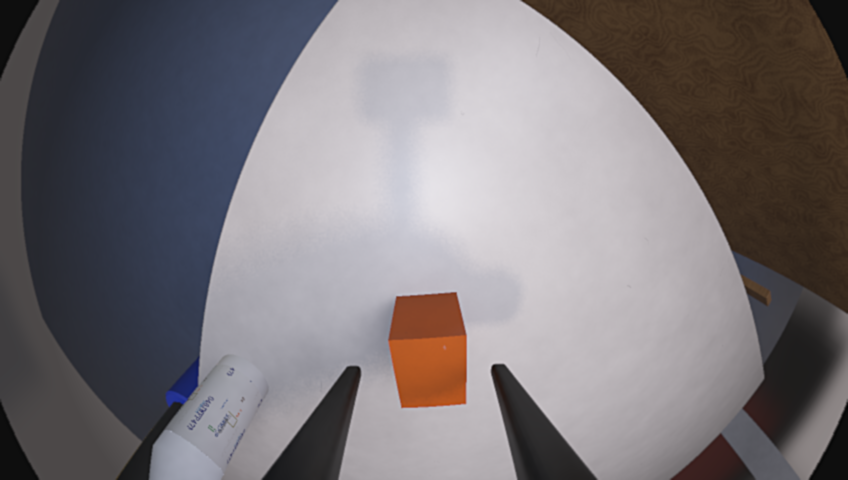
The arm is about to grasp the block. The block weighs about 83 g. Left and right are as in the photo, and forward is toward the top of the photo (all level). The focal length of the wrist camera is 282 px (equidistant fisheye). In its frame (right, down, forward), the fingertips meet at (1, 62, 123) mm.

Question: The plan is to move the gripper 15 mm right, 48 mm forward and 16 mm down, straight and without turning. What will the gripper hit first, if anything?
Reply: Nothing

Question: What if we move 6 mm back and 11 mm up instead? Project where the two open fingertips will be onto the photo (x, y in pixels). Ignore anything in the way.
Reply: (359, 394) and (493, 392)
